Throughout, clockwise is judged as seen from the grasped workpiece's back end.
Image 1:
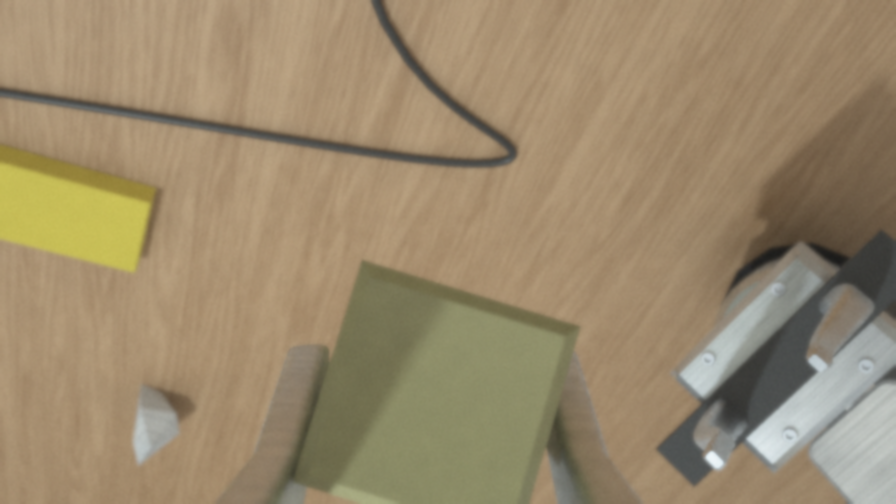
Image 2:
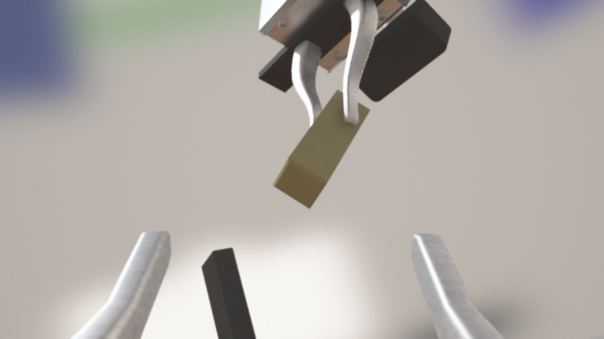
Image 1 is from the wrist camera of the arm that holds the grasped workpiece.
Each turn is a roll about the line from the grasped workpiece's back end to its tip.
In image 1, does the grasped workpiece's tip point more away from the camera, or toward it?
Away
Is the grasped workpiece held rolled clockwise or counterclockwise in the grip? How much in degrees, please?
Clockwise, 16°
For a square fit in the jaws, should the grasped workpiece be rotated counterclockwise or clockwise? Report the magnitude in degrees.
Counterclockwise, 16°
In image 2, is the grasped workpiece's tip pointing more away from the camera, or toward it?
Toward
